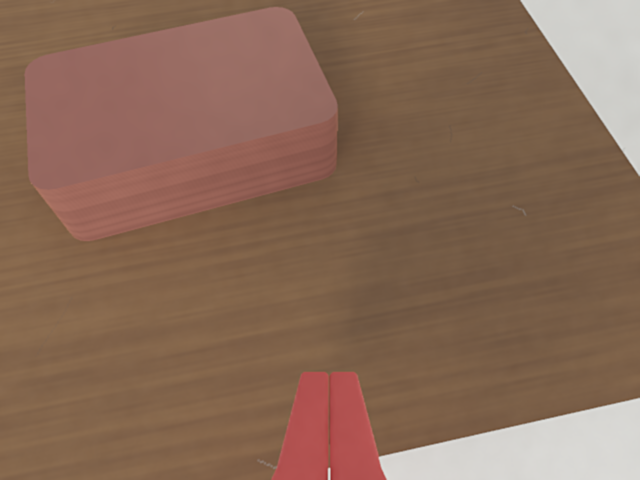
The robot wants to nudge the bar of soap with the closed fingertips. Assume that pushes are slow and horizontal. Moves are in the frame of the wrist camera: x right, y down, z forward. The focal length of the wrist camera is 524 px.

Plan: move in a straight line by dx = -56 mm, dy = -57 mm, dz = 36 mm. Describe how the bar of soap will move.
It slides, and turns clockwise by about 25° (seen from above).

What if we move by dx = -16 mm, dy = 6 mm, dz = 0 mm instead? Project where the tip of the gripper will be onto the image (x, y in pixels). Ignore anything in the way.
(244, 438)
